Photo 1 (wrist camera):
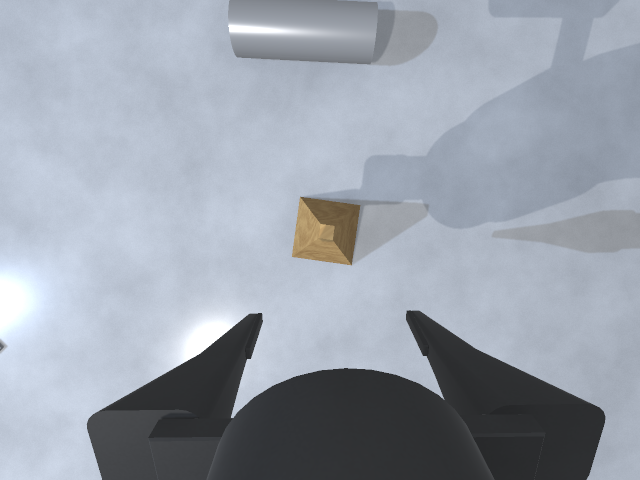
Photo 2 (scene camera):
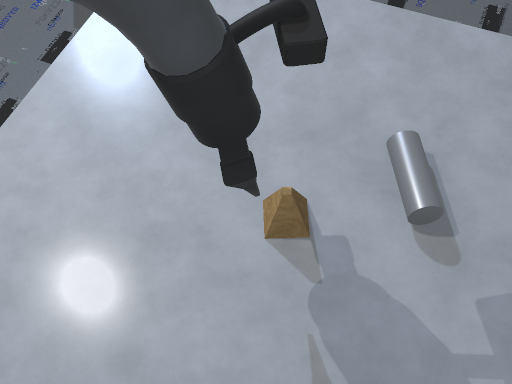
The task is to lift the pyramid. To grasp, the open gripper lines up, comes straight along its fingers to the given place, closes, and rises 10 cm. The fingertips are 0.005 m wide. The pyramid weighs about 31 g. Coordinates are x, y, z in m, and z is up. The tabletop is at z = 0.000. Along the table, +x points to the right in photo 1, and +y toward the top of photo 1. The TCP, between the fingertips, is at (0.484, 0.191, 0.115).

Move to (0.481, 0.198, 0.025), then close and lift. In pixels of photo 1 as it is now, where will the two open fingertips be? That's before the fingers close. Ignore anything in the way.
(283, 272) and (370, 270)

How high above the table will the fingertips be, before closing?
0.025 m

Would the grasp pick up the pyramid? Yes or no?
No

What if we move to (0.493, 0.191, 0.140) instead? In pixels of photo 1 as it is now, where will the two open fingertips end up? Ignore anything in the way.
(274, 335) and (448, 333)

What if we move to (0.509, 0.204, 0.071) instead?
(321, 273) and (431, 271)
